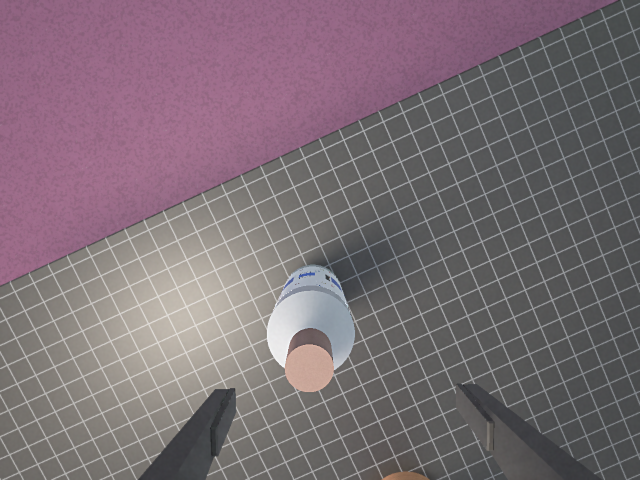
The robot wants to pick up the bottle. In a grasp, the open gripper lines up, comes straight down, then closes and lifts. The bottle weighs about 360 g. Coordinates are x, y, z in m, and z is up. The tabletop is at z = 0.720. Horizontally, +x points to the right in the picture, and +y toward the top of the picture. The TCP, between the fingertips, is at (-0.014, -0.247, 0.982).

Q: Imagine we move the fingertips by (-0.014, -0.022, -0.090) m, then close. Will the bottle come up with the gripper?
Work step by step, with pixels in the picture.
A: Open fingertips: (246, 358) and (375, 356)
Their height above the table: 0.171 m
Way in: clear.
The fingers overlap it by 0.023 m from their tips.
Width at the pads: 0.027 m
Once gripped, the pads press on it head-on.
Weight: about 360 g
Center of mass: (311, 312), 0.003 m horizontally from the middle of where it's gripped
The pads can hold that.
Answer: Yes

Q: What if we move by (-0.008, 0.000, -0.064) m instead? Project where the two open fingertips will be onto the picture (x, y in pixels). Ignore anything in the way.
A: (247, 339) and (395, 336)

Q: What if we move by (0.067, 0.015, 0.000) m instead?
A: (416, 360) and (635, 356)

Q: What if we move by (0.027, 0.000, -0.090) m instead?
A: (312, 324) and (442, 322)

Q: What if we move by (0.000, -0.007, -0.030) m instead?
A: (251, 380) and (429, 377)

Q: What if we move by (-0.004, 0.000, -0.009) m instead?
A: (230, 388) and (436, 384)

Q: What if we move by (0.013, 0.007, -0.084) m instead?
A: (288, 316) and (422, 314)

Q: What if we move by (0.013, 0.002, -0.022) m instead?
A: (277, 369) and (465, 365)
